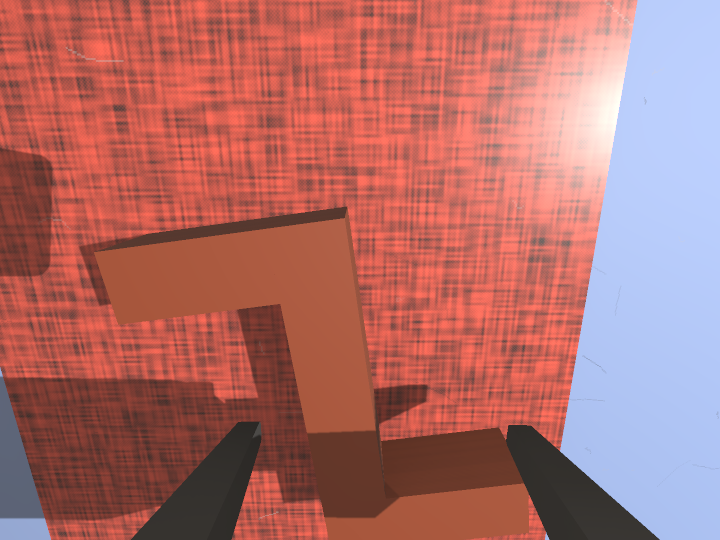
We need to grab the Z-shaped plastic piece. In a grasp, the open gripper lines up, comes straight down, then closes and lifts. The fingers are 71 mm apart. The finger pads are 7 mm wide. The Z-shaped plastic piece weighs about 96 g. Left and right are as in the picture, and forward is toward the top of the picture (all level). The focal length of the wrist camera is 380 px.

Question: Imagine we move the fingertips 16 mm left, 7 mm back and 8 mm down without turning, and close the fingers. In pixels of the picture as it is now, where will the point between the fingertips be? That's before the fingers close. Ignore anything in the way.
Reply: [332, 433]

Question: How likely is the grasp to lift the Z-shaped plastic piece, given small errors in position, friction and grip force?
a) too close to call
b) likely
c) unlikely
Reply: b

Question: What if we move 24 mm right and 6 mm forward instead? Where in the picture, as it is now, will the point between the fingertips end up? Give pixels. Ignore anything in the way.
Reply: [468, 411]
